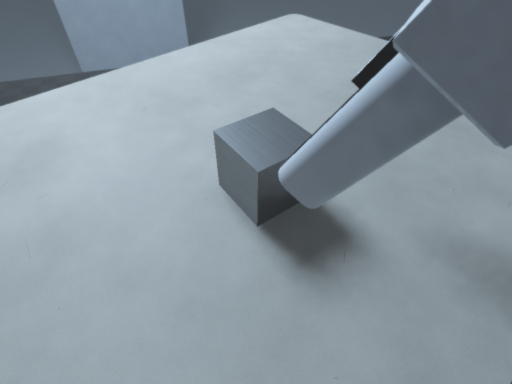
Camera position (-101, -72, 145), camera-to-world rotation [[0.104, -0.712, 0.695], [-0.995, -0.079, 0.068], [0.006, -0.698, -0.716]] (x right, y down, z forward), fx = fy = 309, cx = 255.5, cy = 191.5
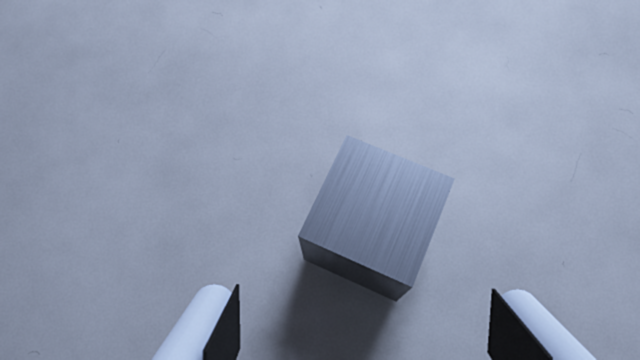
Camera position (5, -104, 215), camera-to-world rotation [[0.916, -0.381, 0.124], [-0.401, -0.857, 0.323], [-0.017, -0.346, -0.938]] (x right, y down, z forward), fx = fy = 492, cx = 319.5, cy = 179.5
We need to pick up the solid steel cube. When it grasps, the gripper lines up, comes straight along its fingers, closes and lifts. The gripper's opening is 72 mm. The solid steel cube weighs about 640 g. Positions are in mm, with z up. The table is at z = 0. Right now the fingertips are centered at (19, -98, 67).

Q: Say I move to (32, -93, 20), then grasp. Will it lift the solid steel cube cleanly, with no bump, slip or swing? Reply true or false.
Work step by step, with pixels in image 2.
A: Open fingertips: (289, 301) and (476, 304)
Their height above the table: 20 mm
Way in: clear.
The fingers overlap it by 10 mm from their tips.
They meet a corner or a slope.
That's too steep for friction to hold.
Answer: false

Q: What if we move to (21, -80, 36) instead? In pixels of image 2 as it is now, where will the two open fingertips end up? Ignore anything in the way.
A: (243, 275) and (443, 279)

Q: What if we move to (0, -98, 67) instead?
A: (179, 342) and (432, 347)

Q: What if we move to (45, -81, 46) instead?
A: (304, 244) and (512, 247)

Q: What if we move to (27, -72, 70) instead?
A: (233, 224) and (471, 227)
